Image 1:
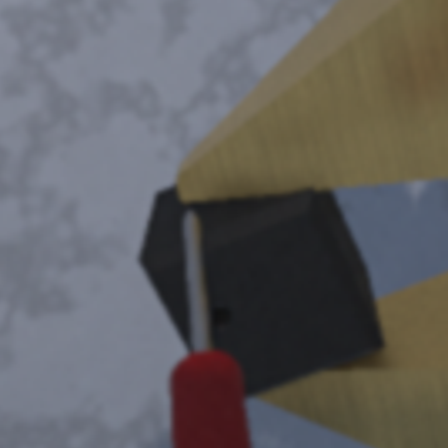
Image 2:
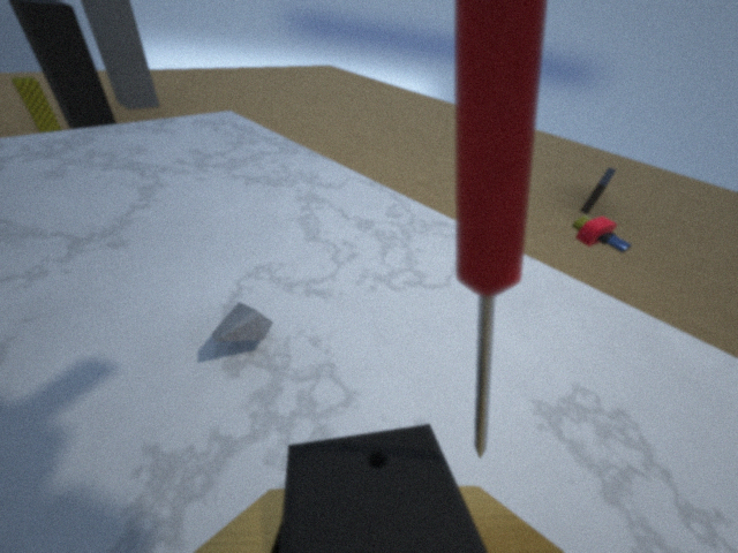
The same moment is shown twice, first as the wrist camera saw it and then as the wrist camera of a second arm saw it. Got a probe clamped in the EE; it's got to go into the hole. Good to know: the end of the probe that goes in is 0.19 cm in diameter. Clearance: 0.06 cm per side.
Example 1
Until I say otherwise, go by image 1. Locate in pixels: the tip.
(190, 210)
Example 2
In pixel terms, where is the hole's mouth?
(220, 317)
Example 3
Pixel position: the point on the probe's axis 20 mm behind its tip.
(198, 304)
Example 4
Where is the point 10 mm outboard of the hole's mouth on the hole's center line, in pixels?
(217, 361)
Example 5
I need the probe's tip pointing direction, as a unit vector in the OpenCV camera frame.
[-0.12, -0.40, 0.91]
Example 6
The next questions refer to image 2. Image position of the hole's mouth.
(376, 459)
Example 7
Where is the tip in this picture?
(479, 457)
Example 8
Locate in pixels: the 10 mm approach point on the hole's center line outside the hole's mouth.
(376, 409)
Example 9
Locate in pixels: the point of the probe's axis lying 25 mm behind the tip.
(485, 326)
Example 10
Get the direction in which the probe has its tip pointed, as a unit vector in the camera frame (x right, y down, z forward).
[0.12, 0.90, 0.42]
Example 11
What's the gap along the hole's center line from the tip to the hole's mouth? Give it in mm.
0.4 mm
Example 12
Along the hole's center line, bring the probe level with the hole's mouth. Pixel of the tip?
(479, 459)
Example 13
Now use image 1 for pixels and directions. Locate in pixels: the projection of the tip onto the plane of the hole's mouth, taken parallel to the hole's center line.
(190, 209)
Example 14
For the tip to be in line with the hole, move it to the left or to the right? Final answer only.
Right
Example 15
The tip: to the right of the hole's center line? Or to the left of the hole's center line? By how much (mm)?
Left, 5.6 mm
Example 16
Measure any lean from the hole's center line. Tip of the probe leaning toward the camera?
Yes
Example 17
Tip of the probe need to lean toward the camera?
No
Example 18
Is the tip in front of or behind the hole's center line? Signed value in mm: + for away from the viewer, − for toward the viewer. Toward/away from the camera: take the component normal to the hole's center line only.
-15.3
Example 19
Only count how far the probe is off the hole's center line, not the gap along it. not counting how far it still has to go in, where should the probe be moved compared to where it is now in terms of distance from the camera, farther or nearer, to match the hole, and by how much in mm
farther, 15.3 mm
